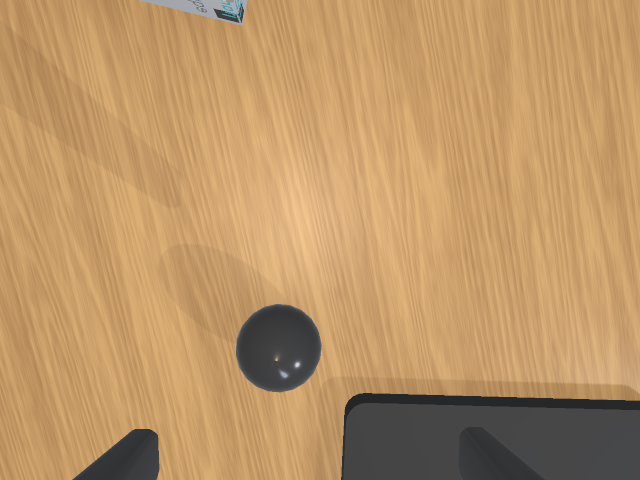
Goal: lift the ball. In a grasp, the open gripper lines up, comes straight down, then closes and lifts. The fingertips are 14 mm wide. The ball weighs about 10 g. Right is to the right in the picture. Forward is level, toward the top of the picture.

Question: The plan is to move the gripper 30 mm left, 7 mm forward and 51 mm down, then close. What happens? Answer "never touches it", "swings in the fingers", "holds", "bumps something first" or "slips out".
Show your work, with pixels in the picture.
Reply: Open fingertips: (129, 350) and (331, 349)
Their height above the table: 16 mm
Way in: clear.
The fingers overlap it by 16 mm from their tips.
Width at the pads: 31 mm
Once gripped, the pads press on it head-on.
Weight: about 10 g
Center of mass: (279, 347), 1 mm horizontally from the middle of where it's gripped
The pads can hold that.
Answer: holds
